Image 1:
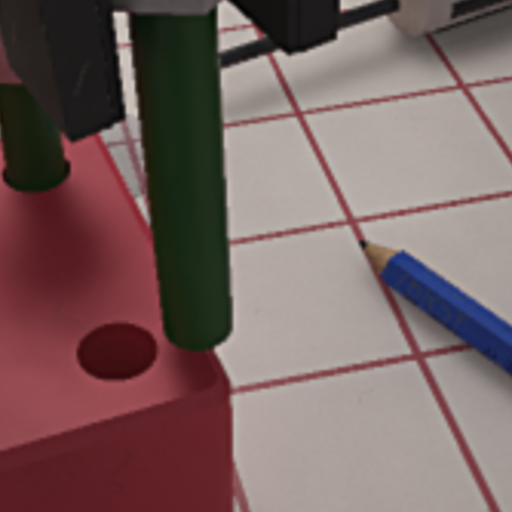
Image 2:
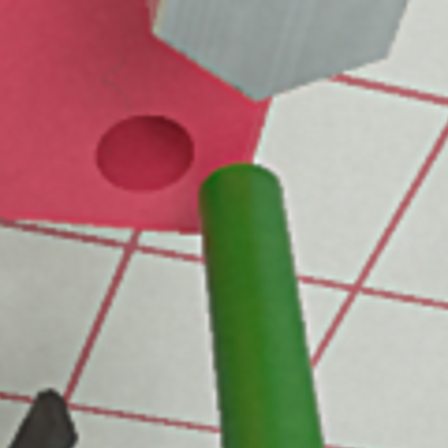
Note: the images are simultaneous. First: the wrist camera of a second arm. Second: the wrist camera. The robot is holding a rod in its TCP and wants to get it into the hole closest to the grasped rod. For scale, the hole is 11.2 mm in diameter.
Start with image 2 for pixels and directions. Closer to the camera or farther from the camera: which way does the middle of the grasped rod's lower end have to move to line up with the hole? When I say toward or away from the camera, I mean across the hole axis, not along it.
closer
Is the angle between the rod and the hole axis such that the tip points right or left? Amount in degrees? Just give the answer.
right, 3 degrees
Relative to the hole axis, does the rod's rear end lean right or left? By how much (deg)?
left, 3 degrees
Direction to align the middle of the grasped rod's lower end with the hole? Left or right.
left
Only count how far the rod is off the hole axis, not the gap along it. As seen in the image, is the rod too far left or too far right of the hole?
Too far right
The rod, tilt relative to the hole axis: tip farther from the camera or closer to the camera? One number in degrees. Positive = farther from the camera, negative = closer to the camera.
-1
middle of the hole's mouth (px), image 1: (117, 351)
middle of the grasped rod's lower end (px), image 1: (197, 324)
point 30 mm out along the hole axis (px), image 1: (97, 175)
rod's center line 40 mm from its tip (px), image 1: (177, 80)
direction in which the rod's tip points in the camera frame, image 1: [0.07, 0.67, 0.74]
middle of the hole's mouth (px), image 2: (145, 154)
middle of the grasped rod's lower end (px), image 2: (240, 194)
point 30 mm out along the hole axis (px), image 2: (170, 350)
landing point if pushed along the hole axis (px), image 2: (236, 178)
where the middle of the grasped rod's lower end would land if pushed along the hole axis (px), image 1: (198, 340)
